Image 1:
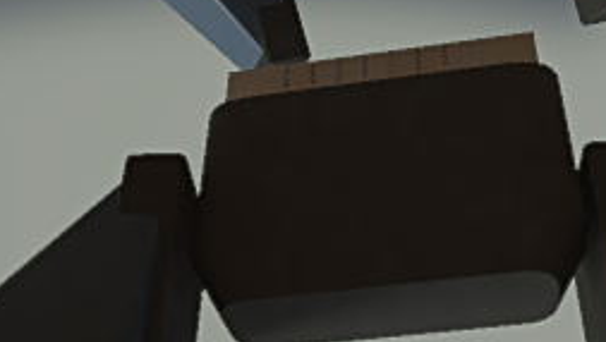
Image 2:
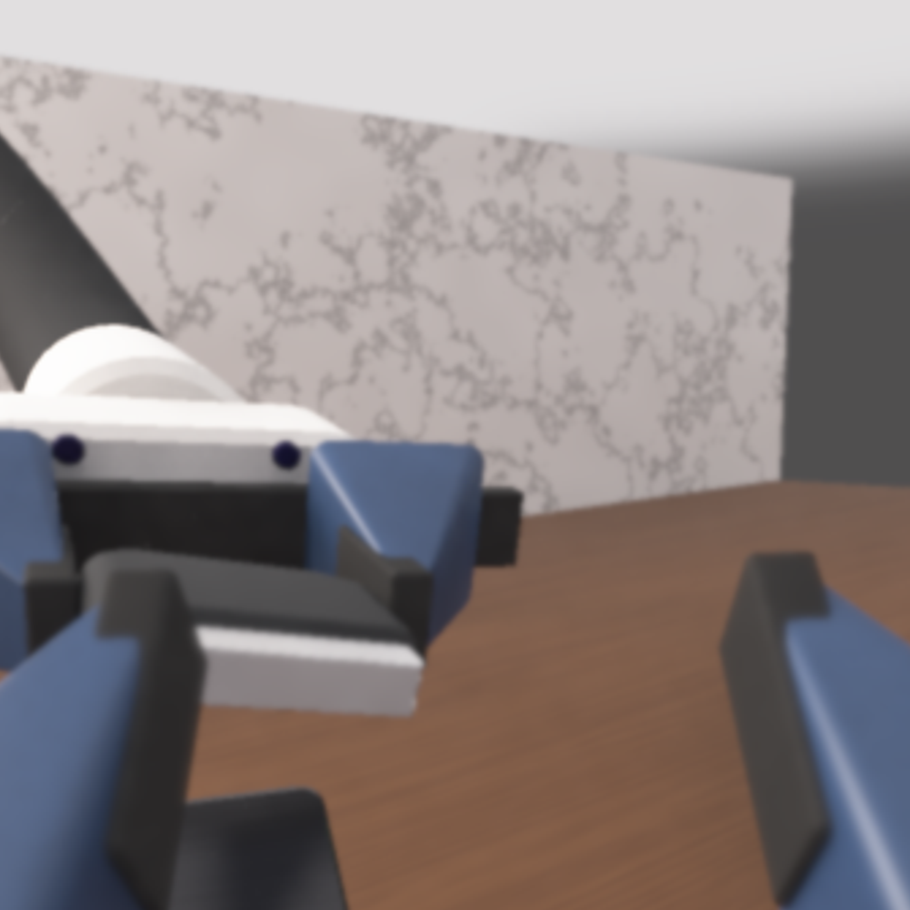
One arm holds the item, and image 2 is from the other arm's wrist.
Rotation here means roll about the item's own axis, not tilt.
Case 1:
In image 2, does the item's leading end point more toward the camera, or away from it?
toward
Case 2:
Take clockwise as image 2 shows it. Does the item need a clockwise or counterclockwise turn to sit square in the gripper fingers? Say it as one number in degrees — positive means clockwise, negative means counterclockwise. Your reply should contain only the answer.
-8
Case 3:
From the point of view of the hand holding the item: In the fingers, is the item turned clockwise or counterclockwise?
counterclockwise
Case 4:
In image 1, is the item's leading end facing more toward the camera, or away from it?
away
